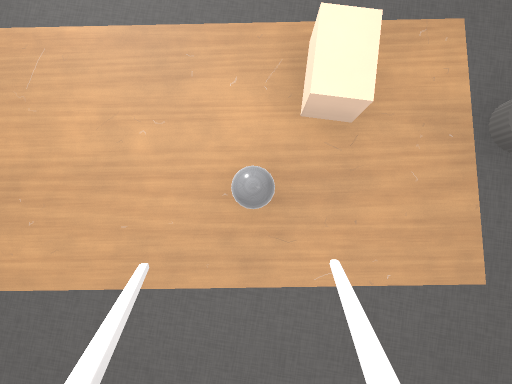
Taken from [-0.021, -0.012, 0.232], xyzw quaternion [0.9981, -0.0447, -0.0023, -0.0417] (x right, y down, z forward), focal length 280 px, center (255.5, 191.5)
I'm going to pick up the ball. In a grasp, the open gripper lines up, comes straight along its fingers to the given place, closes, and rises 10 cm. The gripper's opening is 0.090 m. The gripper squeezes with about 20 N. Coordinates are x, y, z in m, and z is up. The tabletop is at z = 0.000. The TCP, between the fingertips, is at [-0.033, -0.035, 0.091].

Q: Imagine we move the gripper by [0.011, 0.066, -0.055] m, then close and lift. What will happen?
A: The fingers miss it, and close on air.
